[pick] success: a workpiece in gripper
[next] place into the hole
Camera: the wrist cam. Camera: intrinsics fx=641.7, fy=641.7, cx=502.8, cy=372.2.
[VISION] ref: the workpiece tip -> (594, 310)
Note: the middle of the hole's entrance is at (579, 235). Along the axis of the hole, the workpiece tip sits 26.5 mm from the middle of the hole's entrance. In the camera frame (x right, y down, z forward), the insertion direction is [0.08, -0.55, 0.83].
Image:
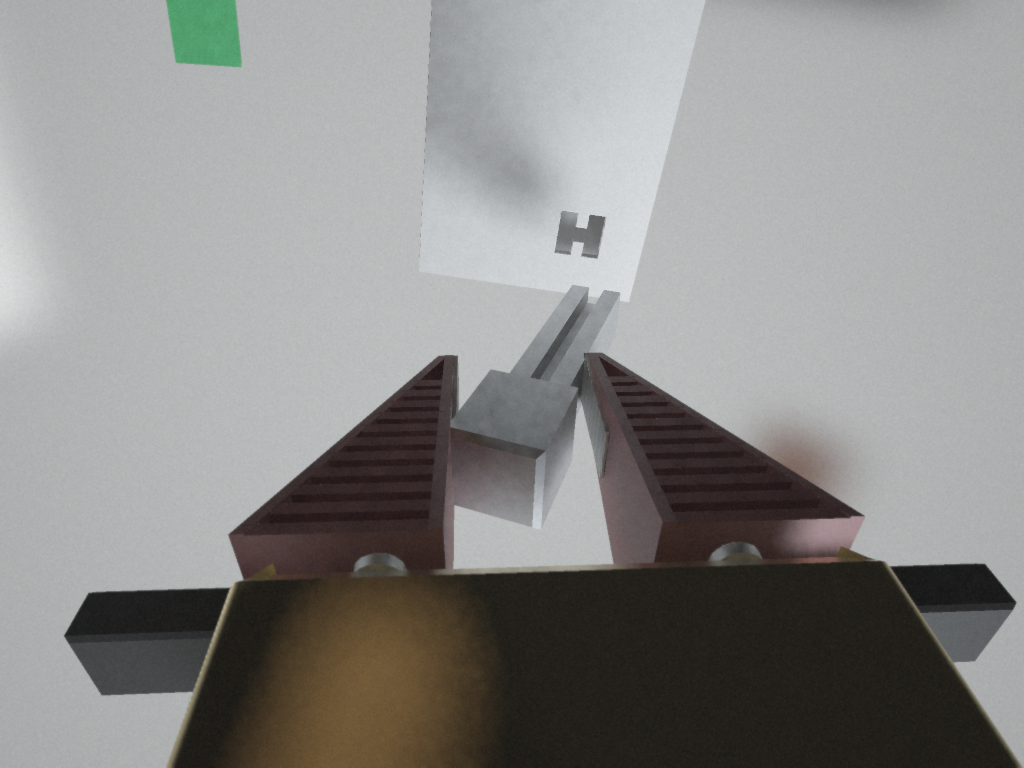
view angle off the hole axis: 21 degrees
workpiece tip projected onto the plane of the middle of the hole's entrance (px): (590, 259)

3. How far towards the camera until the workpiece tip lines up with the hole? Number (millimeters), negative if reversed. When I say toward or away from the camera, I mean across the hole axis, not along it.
7

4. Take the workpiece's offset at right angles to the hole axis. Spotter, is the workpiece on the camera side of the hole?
No
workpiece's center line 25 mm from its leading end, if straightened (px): (598, 376)

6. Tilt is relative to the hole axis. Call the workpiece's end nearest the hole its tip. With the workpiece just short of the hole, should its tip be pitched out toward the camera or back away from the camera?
Out toward the camera

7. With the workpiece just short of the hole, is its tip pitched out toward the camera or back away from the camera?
Back away from the camera
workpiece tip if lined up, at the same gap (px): (581, 283)

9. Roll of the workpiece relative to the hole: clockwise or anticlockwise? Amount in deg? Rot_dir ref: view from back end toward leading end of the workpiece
anticlockwise, 6 degrees

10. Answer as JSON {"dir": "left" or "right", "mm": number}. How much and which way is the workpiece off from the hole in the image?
{"dir": "right", "mm": 2}

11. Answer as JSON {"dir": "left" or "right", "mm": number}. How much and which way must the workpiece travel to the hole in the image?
{"dir": "left", "mm": 2}

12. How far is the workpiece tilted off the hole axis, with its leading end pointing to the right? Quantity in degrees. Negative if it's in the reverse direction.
16

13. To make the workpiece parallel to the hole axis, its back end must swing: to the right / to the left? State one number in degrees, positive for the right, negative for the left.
16
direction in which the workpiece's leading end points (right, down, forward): [0.35, -0.49, 0.80]
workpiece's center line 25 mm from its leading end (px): (560, 367)
